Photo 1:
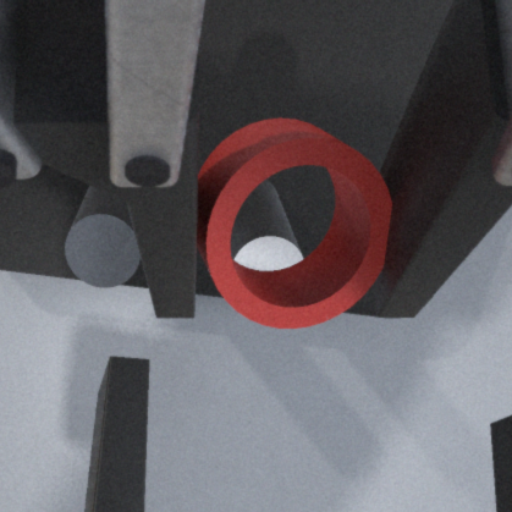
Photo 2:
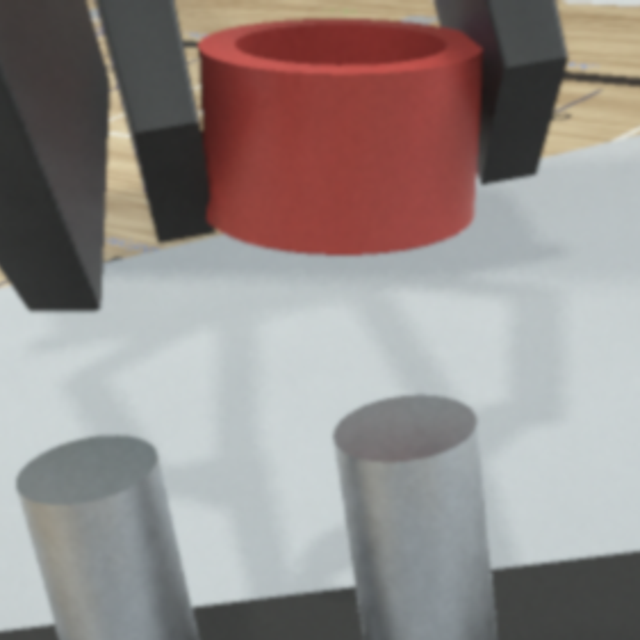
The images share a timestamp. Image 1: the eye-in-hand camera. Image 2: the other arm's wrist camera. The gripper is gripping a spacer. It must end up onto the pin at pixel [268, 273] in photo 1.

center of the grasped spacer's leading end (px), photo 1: [273, 209]
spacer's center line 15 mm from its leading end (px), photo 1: [298, 236]
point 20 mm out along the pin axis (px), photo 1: [278, 313]
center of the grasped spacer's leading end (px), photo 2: [340, 213]
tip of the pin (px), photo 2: [404, 427]
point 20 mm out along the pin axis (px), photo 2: [380, 231]
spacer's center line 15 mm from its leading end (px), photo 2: [340, 60]
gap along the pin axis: 16.8 mm
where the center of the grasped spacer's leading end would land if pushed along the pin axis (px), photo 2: [360, 364]
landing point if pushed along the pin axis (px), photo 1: [264, 183]
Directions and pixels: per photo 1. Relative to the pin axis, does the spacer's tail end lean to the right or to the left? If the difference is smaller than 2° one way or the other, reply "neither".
right
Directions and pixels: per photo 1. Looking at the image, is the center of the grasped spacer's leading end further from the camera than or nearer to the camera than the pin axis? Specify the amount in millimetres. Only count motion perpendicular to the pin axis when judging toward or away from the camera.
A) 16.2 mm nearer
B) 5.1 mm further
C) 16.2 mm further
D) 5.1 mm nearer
A
